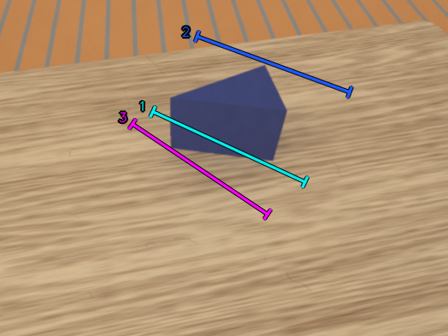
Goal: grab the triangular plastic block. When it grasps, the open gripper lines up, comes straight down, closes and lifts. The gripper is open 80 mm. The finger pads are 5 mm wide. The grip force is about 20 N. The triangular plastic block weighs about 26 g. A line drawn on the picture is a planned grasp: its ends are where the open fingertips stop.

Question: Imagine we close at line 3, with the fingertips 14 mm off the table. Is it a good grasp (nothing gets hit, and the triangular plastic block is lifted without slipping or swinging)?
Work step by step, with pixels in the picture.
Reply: Open fingertips: (132, 124) and (267, 214)
Way in: clear.
Between the pads: nothing. They close 8 mm to the side of it.
Answer: No
